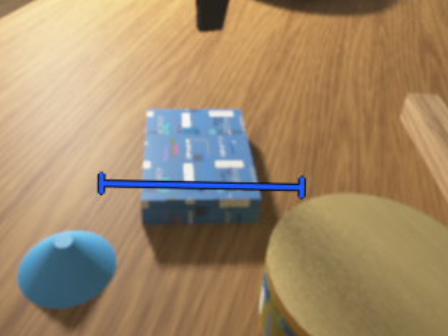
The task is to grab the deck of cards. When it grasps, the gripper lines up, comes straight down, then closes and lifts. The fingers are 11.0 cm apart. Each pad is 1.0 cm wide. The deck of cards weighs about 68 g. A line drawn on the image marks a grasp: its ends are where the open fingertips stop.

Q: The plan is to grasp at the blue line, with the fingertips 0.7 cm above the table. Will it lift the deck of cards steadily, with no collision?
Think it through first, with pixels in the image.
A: Open fingertips: (101, 183) and (301, 187)
Way in: clear.
The fingers overlap it by 1.0 cm from their tips.
Width at the pads: 6.0 cm
Once gripped, the pads press on it head-on.
Weight: about 68 g
Center of mass: (197, 160), 2.0 cm horizontally from the middle of where it's gripped
The pads can hold that.
Answer: Yes.
